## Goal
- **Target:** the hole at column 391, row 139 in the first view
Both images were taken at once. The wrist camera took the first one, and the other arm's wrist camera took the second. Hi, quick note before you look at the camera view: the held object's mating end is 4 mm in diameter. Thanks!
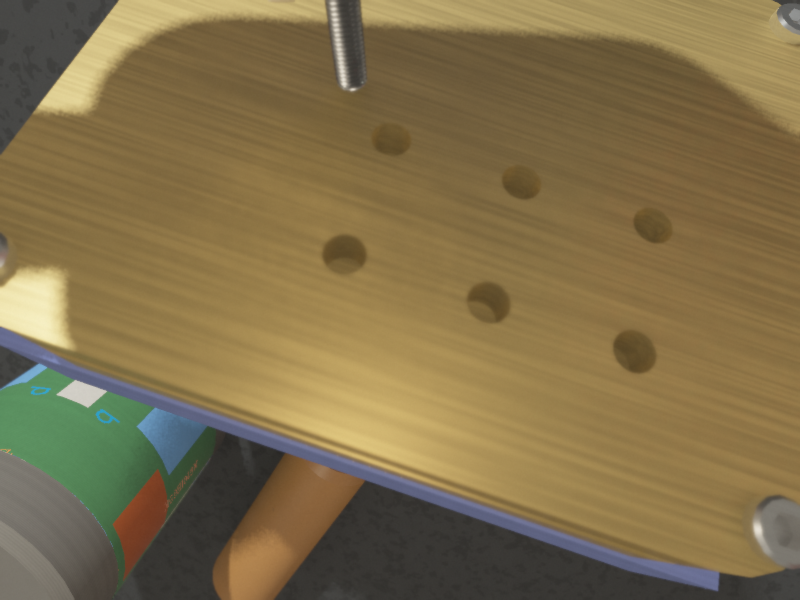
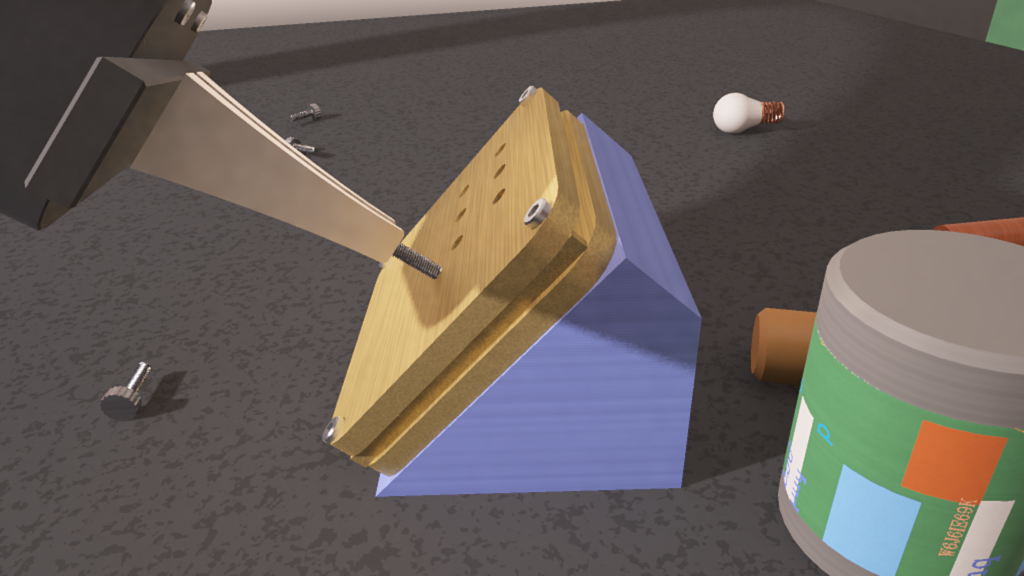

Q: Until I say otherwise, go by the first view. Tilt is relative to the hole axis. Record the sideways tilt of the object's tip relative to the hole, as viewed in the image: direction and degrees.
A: Right, 6°
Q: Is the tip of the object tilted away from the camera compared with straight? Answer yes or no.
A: no
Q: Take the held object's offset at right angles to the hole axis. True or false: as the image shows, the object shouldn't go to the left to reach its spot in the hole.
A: True
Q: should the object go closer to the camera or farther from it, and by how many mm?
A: closer to the camera, 8.2 mm
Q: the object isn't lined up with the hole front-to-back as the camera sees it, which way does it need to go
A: forward, toward the camera
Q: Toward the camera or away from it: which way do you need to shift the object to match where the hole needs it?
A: Toward
